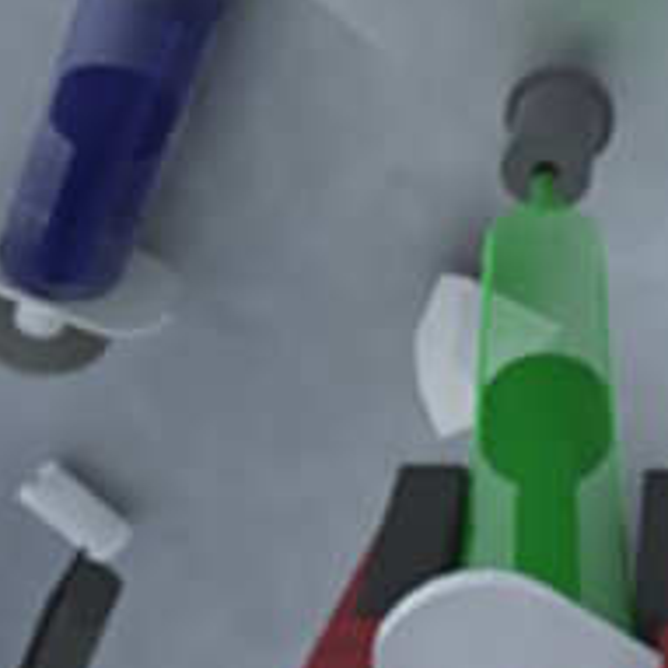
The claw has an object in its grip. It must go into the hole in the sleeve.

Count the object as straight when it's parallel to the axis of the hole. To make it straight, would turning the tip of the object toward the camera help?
Yes
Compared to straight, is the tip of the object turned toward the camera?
No
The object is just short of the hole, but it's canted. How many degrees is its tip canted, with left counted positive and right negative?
+7°
